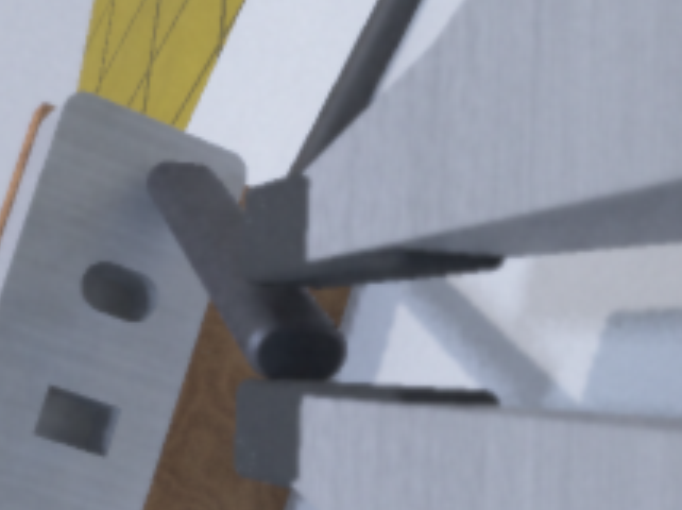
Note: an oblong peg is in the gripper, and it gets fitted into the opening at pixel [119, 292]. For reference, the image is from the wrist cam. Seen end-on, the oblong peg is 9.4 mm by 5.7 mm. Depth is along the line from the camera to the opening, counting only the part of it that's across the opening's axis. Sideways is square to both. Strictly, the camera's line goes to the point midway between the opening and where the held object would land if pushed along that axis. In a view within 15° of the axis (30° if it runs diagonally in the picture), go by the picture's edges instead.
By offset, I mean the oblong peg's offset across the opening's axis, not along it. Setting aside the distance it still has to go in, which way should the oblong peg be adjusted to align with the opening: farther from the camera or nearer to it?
Nearer
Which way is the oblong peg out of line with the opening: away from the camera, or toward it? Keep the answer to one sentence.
It is out of line away from the camera.
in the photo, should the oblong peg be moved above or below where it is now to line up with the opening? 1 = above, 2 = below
2
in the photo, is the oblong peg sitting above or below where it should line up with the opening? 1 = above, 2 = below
1
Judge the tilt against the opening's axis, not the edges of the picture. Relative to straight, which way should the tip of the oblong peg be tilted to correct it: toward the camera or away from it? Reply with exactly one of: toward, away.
toward
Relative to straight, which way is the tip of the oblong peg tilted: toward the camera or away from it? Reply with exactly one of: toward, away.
away
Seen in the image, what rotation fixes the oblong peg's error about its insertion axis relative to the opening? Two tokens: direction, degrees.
clockwise 17
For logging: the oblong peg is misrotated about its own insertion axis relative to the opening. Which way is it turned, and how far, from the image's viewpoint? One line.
counterclockwise 17 degrees
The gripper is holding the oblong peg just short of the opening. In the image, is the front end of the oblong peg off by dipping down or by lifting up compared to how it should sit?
up
